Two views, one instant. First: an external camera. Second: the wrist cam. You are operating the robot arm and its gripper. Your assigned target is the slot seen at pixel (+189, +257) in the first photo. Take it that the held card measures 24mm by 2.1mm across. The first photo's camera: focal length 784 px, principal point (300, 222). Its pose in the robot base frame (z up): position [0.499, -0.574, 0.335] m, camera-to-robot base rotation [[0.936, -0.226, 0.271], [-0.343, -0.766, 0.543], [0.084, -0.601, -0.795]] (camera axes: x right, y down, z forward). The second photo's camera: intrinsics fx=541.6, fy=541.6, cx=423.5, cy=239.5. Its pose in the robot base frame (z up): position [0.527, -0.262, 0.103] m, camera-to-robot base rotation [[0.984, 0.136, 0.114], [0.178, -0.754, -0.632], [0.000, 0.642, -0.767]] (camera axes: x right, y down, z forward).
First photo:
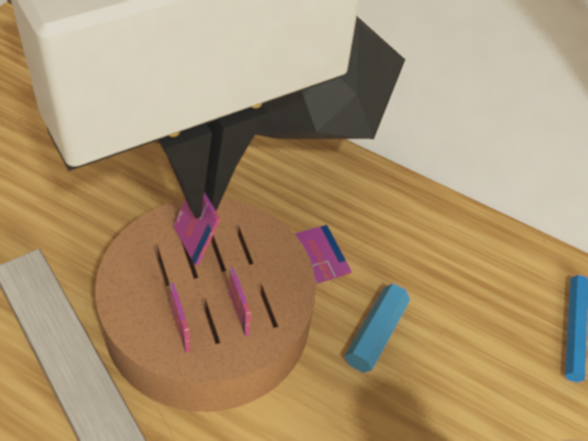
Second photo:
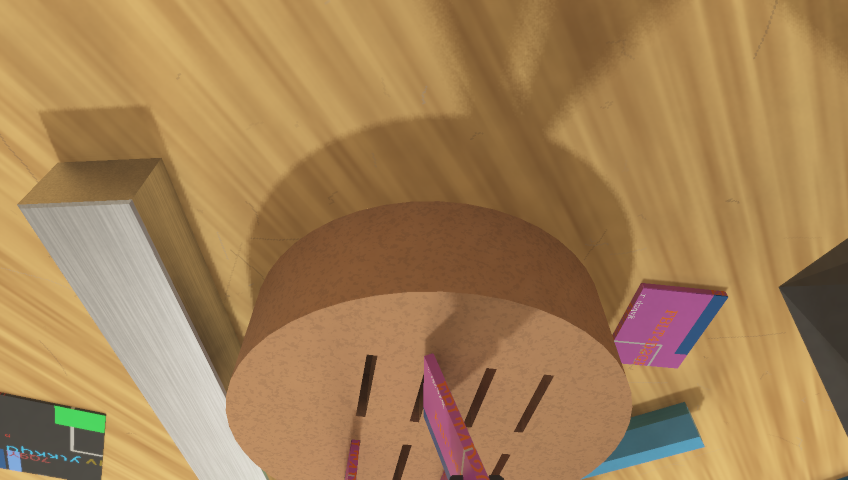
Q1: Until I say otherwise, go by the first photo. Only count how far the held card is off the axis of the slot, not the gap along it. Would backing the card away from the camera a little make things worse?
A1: Yes
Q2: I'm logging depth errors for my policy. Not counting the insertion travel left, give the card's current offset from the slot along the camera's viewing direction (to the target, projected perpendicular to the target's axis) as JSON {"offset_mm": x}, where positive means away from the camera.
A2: {"offset_mm": 5.7}
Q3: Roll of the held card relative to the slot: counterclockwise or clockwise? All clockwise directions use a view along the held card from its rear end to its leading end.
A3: Counterclockwise
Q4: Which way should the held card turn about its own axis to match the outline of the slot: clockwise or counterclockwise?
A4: Clockwise
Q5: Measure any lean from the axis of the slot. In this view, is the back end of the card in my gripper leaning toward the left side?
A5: No
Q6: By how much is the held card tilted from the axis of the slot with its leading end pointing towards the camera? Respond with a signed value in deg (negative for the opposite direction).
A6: 6
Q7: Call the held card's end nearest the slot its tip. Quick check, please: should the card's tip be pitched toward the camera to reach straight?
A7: No
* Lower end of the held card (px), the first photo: (185, 245)
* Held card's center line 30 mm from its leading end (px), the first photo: (205, 202)
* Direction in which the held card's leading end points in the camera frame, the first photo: [-0.39, 0.66, 0.64]
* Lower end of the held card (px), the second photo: (427, 386)
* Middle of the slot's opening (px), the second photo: (422, 393)
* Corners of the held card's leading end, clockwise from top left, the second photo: (423, 355), (433, 352), (431, 412), (423, 415)
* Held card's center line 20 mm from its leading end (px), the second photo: (461, 468)
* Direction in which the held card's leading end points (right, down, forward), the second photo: [-0.33, -0.63, 0.70]
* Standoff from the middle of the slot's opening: 1.9 mm
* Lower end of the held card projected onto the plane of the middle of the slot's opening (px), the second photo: (427, 379)
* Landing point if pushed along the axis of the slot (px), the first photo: (186, 247)
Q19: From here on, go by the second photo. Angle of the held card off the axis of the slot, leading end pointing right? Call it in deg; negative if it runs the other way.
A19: -20
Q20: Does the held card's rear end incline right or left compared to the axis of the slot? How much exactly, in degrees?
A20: Right, 20 deg
